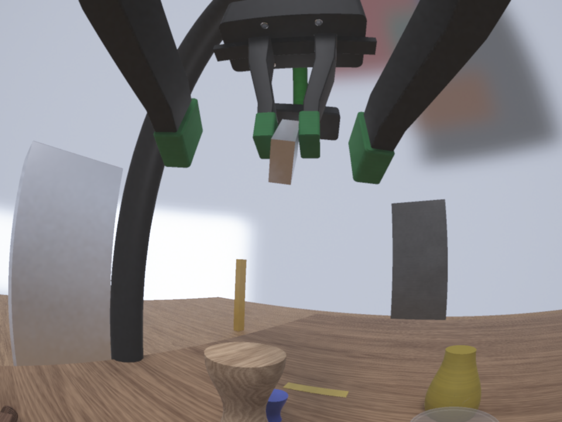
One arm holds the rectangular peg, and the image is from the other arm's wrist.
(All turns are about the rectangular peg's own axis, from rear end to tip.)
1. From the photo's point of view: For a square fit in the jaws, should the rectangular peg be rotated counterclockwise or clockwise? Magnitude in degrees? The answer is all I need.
Counterclockwise, 8 deg
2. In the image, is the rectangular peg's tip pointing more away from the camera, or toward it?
Toward
